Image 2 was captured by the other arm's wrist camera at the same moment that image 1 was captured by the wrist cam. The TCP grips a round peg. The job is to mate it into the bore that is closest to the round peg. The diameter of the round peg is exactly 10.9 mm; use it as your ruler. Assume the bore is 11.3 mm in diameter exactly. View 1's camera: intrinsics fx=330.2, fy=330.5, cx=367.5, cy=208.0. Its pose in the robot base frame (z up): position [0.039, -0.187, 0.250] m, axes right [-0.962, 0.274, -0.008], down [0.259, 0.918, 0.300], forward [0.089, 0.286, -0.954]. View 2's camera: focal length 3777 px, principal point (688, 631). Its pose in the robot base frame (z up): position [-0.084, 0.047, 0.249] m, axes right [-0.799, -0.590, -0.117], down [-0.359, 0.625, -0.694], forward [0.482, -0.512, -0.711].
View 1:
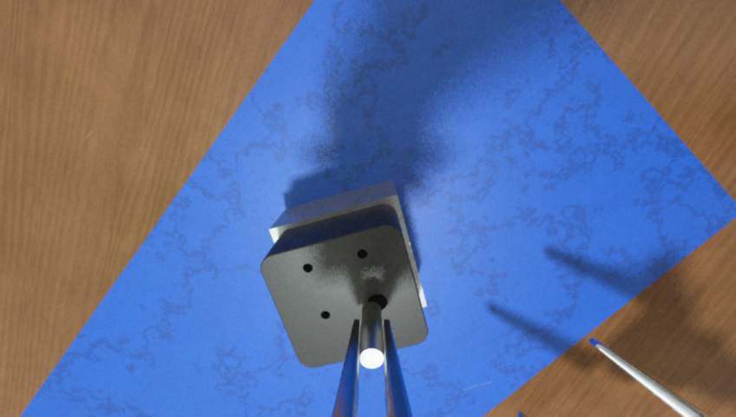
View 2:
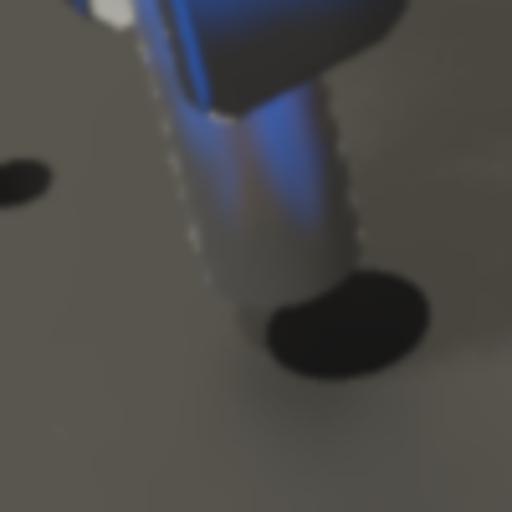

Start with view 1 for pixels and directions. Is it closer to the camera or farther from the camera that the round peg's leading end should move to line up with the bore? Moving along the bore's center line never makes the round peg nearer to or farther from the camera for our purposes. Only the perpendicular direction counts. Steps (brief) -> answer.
View 1: tip at (371, 310), bore at (377, 302)
View 2: tip at (282, 252), bore at (348, 324)
Let g be the gap along the axis, d the offset away from view 1's camera, and s the offset to the right in view 1
s ≈ -3.6 mm
In view 1 it looks 4.3 mm out along the axis: 0.55 g + 0.84 d + 0.01 s = 4.3
In view 2 it looks 5.6 mm out along the axis: 0.77 g - 0.29 d - 0.57 s = 5.6
Solving: g = 5.3 mm, d = 1.7 mm
Final answer: Closer
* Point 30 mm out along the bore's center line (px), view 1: (378, 337)
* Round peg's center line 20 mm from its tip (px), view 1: (371, 334)
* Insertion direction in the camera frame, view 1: [0.01, -0.30, 0.95]
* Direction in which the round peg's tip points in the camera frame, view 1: [0.01, -0.30, 0.95]
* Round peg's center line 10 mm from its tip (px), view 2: (253, 134)
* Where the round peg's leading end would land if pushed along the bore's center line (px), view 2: (298, 312)
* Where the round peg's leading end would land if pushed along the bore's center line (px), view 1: (371, 305)
